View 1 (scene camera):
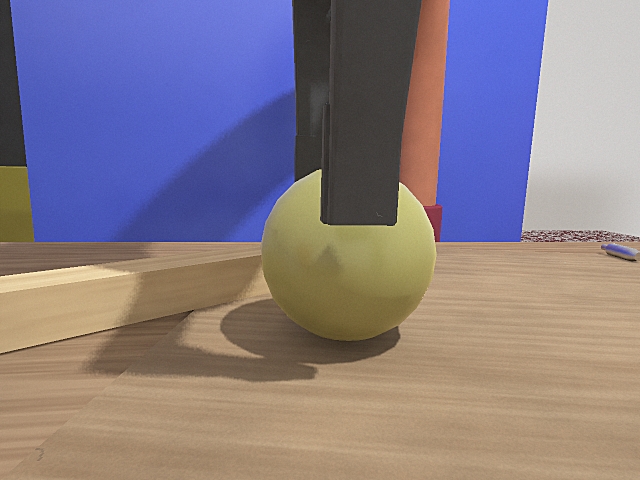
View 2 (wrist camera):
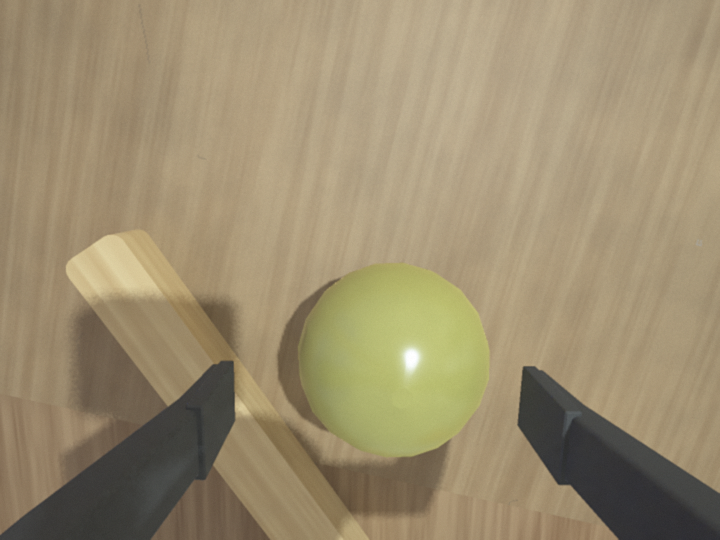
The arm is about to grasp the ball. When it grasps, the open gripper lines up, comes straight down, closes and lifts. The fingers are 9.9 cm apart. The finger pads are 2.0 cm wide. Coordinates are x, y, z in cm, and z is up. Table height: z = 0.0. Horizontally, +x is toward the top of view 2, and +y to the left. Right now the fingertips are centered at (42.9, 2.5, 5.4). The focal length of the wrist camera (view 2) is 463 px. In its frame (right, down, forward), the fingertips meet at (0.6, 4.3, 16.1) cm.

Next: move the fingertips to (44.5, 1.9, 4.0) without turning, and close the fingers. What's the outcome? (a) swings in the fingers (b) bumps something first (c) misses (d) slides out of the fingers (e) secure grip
e

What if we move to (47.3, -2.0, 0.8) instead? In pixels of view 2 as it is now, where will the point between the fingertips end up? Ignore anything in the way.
(479, 249)
